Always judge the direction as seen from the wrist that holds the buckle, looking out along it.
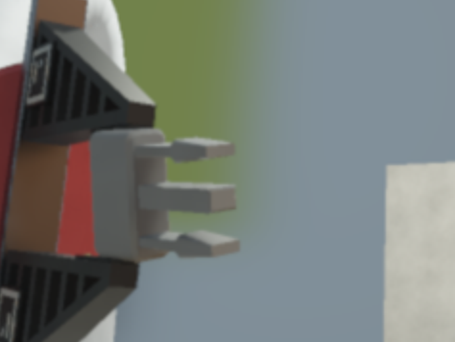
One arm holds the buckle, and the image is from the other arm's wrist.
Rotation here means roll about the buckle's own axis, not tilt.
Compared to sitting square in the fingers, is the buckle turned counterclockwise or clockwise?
Clockwise

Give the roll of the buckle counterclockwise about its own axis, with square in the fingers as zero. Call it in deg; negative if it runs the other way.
-12
